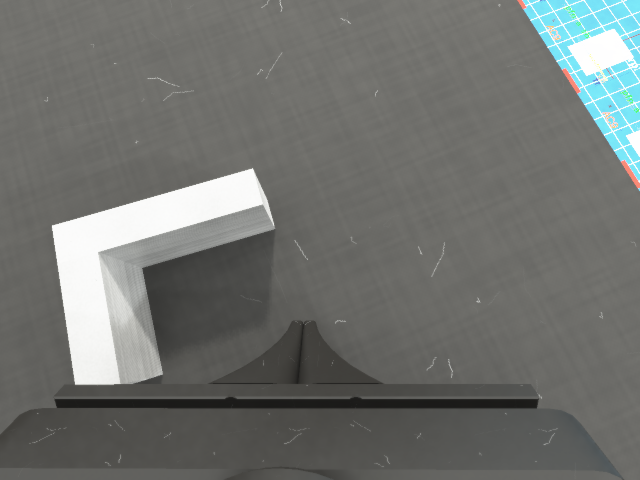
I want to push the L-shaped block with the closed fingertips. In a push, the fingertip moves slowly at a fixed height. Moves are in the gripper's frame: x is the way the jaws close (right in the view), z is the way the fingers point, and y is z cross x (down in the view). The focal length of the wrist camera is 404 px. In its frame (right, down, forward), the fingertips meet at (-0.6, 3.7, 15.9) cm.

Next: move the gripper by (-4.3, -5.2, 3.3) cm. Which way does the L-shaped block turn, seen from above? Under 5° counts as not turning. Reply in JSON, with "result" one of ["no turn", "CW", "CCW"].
{"result": "CCW"}
